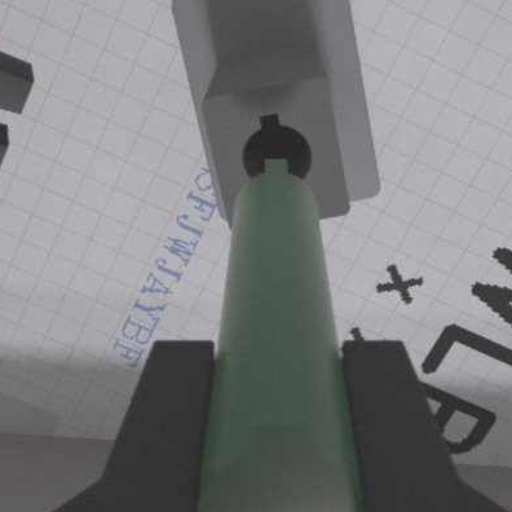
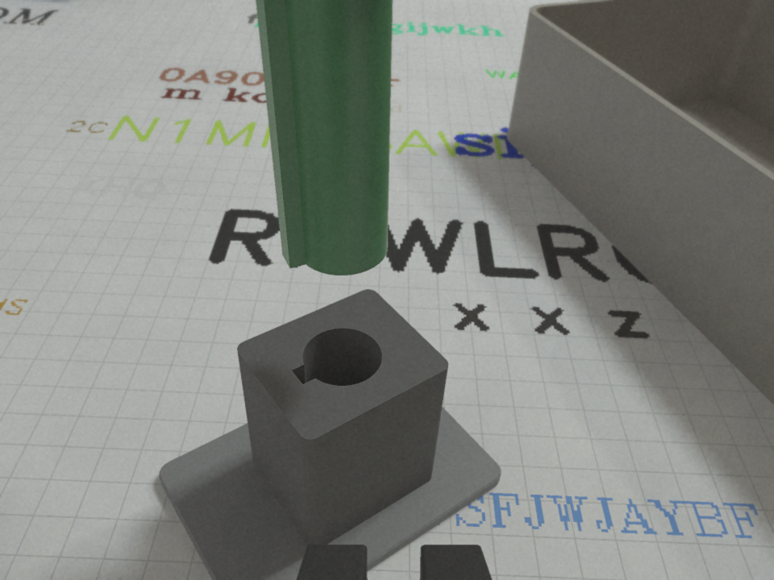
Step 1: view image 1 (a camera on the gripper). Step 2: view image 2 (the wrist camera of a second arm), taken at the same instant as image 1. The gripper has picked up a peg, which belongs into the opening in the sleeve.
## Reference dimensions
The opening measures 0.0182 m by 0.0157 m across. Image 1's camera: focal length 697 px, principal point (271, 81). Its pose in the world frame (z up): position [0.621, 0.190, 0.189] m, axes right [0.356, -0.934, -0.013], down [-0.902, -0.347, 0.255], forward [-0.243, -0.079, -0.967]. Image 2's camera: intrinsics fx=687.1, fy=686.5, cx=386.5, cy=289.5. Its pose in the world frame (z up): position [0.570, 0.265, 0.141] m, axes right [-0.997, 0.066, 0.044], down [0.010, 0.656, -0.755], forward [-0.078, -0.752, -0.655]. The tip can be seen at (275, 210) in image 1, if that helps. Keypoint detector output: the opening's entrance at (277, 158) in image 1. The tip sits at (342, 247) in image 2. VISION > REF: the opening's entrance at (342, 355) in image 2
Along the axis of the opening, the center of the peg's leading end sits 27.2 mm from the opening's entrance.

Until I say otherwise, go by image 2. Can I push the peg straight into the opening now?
No. Turn the peg 11° anticlockwise, as seen from its rear end. Then push it straight in.
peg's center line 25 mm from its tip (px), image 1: (276, 277)
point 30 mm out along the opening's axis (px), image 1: (276, 217)
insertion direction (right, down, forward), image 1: [0.01, -0.25, 0.97]
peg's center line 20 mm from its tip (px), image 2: (339, 143)
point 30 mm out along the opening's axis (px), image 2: (342, 233)
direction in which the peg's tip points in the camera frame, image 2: [-0.02, 0.76, 0.65]
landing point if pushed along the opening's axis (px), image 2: (342, 356)
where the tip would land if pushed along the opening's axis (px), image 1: (276, 157)
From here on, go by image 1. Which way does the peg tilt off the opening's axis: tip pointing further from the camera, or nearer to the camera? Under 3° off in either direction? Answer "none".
none
